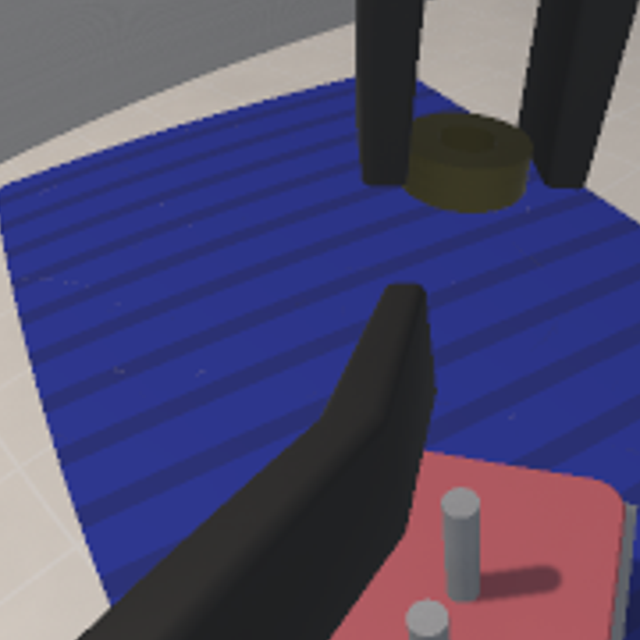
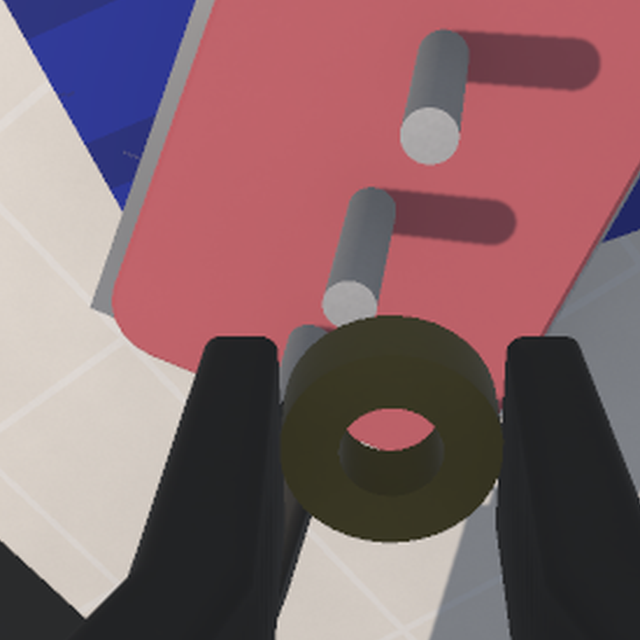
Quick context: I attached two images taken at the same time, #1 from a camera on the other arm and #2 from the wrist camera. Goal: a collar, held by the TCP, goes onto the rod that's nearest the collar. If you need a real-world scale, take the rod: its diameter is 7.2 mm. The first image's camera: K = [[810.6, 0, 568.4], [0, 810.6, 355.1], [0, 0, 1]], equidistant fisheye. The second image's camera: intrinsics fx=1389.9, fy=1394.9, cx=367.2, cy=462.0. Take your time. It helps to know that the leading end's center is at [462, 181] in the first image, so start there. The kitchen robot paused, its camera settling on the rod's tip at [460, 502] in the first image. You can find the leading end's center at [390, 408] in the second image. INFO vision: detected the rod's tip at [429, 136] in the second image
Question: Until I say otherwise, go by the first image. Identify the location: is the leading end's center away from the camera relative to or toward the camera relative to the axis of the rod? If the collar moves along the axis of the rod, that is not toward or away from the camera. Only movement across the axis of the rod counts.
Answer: away
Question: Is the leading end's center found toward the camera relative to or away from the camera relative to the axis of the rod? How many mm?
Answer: away, 2 mm
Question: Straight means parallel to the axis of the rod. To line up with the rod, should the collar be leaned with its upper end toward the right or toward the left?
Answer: Its upper end should be leaned toward the left.
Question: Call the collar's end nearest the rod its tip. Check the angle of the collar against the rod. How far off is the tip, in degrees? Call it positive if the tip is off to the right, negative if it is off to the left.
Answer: -6°
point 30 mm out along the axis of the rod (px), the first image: [458, 386]
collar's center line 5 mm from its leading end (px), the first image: [466, 148]
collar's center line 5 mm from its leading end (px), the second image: [391, 442]
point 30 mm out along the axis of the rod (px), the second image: [411, 243]
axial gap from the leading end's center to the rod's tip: 66 mm
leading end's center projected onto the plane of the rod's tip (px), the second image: [437, 118]
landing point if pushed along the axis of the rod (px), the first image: [463, 492]
